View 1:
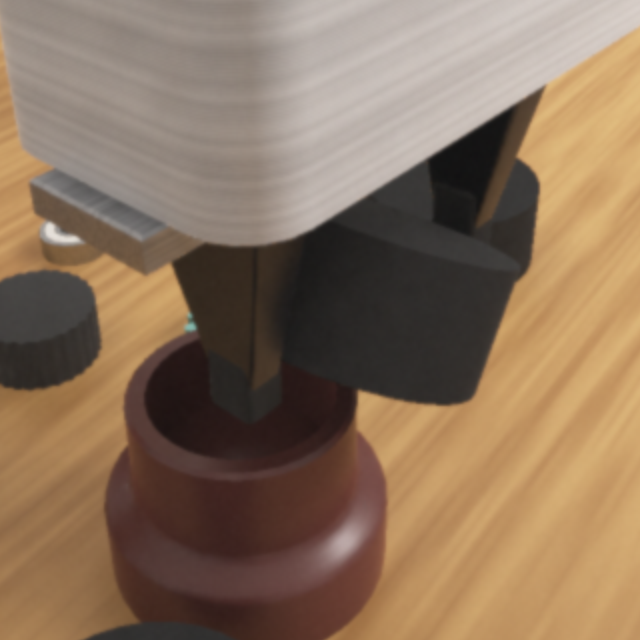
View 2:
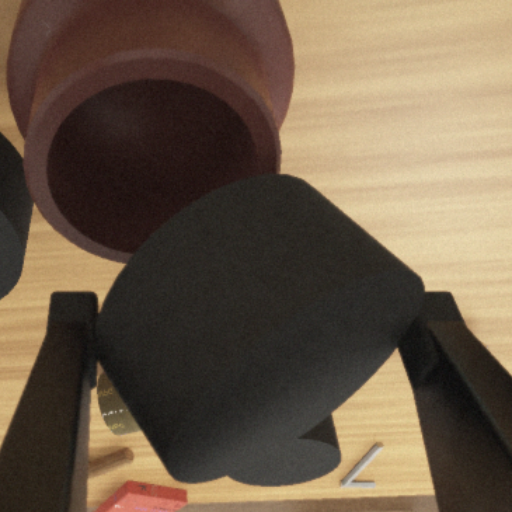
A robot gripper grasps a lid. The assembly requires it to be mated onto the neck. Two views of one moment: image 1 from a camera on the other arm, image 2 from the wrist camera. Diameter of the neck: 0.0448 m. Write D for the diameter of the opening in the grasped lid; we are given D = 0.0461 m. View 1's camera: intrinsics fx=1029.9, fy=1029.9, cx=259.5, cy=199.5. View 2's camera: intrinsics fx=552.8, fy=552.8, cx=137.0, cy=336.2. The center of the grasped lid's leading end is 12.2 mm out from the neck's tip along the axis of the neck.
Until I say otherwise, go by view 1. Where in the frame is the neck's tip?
(240, 390)
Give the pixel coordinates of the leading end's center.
(343, 345)
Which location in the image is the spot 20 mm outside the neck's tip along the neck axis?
(235, 305)
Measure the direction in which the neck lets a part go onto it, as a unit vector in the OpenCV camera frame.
[0.03, 0.86, 0.51]
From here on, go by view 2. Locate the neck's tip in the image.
(151, 180)
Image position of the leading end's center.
(213, 292)
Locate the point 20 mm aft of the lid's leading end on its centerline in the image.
(281, 370)
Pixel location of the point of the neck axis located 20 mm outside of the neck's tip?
(153, 262)
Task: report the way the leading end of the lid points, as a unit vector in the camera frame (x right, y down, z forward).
[-0.49, -0.69, 0.53]
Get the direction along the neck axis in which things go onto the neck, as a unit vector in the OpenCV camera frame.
[0.00, -0.80, 0.60]
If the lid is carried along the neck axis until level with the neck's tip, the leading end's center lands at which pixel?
(208, 246)
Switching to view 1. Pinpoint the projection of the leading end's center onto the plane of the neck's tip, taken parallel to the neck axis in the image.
(343, 396)
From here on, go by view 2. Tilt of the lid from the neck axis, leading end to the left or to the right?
left
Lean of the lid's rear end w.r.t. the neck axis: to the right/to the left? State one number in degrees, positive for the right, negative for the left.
+29
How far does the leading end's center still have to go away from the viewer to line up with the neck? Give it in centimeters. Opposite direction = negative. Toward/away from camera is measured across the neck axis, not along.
-1.71
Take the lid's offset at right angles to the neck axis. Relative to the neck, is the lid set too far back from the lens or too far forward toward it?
Too far back from the lens, 17.1 mm.
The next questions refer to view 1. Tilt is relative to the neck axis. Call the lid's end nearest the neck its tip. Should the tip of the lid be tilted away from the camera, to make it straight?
Yes
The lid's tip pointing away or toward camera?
toward
